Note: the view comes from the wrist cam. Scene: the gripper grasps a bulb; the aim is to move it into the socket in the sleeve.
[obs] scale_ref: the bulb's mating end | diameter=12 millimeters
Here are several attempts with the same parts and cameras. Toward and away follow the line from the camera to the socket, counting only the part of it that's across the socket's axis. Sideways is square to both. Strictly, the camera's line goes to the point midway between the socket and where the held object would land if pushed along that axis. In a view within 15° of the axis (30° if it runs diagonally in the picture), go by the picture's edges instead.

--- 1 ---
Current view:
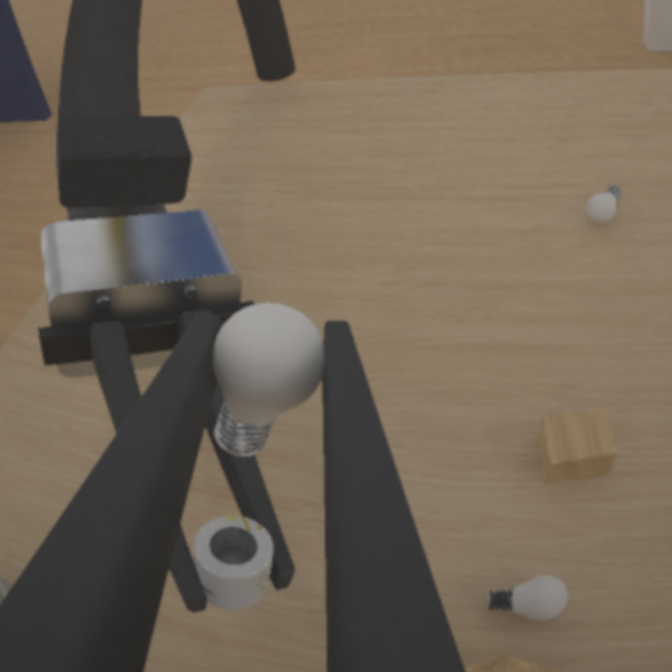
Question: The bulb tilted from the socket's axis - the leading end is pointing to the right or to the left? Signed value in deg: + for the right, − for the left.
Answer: -11
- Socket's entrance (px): x=233, y=545

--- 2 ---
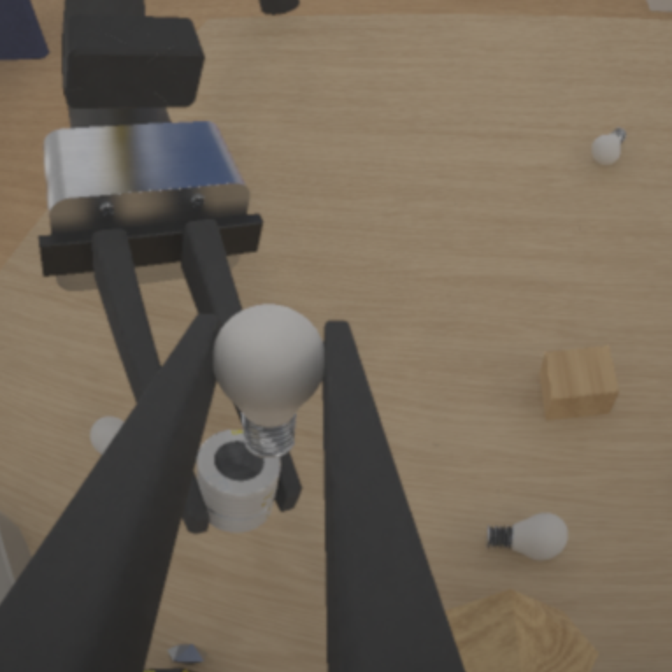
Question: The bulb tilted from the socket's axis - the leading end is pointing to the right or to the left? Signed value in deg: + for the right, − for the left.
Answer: 6
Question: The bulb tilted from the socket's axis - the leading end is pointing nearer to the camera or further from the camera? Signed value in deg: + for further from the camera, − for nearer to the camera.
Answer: -3
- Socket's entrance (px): x=239, y=460

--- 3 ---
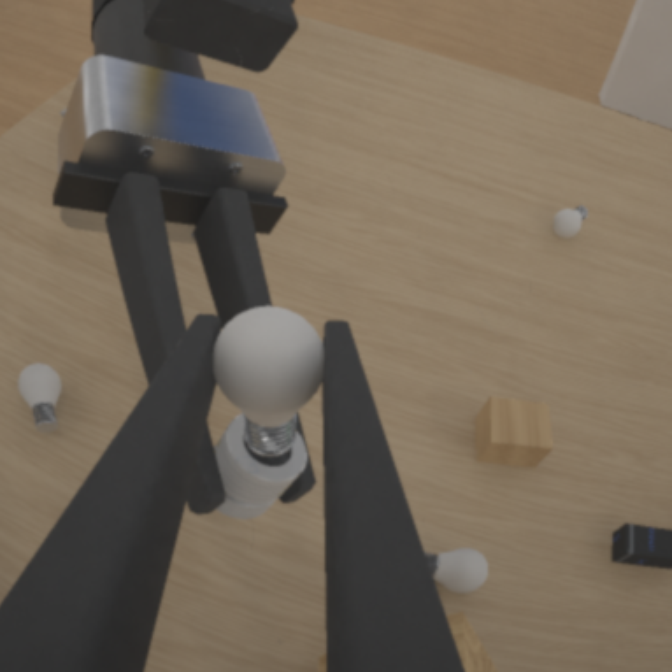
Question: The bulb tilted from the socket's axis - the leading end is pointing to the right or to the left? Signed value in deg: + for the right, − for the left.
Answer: 21
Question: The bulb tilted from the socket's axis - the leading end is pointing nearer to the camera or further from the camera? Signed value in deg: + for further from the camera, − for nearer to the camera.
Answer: 11
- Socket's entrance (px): x=267, y=444

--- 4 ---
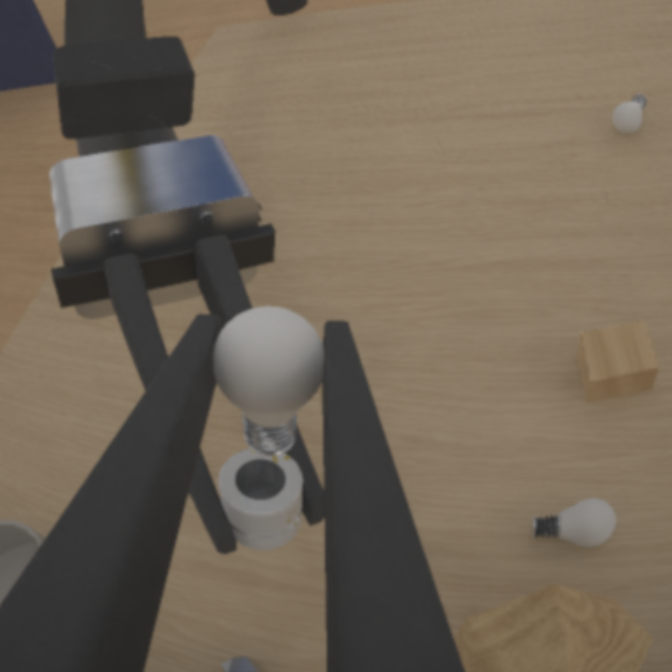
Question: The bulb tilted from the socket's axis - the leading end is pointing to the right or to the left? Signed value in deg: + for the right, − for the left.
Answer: -1
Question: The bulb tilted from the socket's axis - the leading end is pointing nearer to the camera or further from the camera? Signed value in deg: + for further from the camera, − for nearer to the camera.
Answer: -1
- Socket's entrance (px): x=260, y=479

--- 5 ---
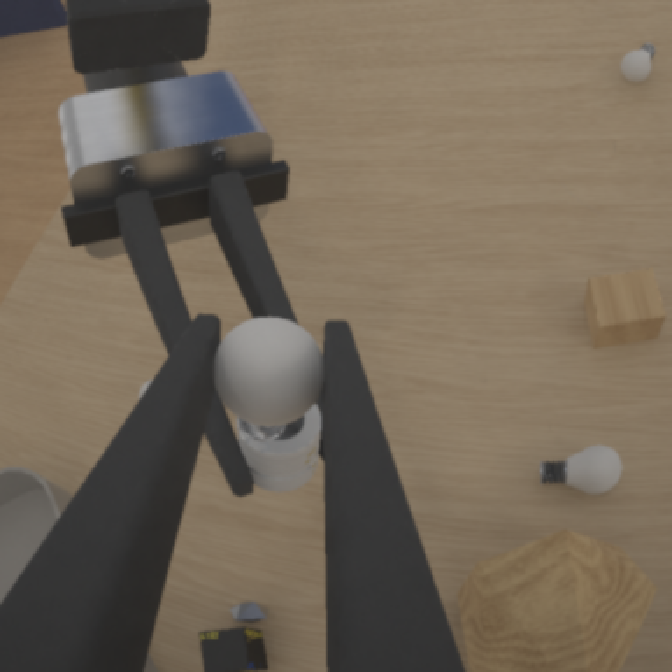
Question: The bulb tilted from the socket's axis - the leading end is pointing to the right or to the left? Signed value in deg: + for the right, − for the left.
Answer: -4
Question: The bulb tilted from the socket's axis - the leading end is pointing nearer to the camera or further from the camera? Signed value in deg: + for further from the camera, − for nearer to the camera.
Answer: 10
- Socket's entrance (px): x=278, y=418

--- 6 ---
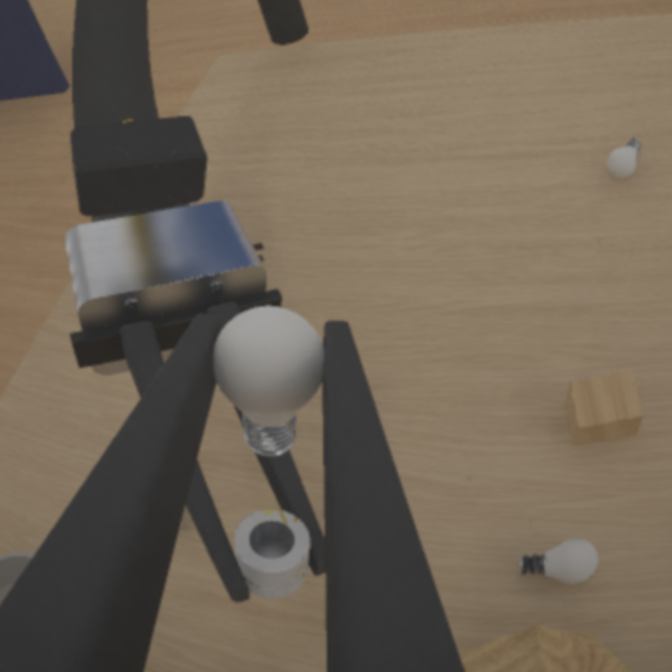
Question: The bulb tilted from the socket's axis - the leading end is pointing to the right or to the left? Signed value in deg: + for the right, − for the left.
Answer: 0
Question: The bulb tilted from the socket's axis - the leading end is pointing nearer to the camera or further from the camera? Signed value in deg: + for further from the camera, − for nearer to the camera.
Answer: 0
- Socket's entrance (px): x=271, y=539

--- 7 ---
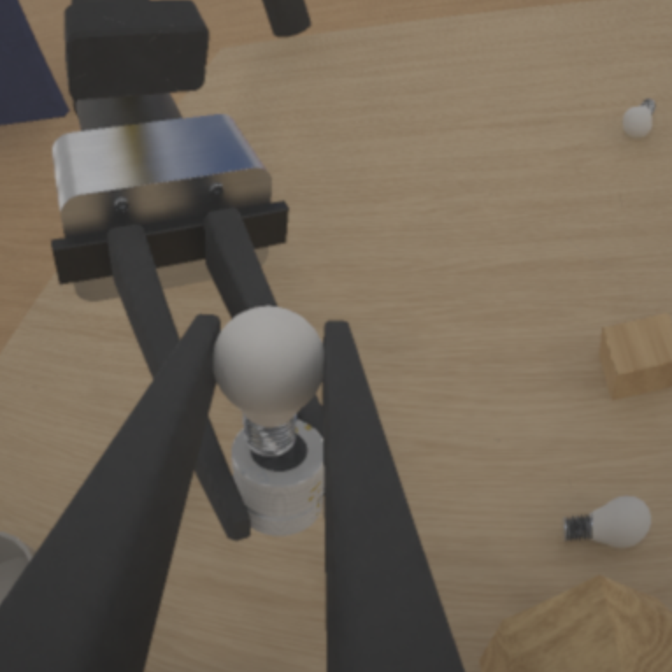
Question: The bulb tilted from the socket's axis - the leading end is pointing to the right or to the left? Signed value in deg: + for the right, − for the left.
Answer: 0
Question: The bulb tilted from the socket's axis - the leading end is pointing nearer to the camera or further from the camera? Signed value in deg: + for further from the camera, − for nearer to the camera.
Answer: 3
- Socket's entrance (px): x=278, y=449
